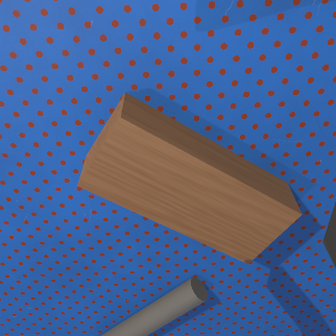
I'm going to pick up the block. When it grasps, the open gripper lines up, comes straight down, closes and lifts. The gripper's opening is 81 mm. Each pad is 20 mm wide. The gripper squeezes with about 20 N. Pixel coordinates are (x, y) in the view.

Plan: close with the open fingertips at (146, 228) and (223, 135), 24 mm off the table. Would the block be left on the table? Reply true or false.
false
